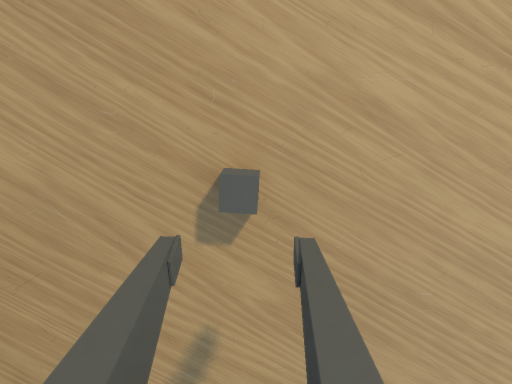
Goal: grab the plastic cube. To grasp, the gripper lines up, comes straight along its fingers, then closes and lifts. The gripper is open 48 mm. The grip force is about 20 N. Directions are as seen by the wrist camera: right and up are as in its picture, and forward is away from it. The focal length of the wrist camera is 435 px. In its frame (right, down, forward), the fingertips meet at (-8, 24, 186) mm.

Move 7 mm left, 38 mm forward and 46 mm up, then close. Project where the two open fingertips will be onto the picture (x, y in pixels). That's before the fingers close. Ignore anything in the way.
(181, 148) and (274, 148)

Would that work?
No.
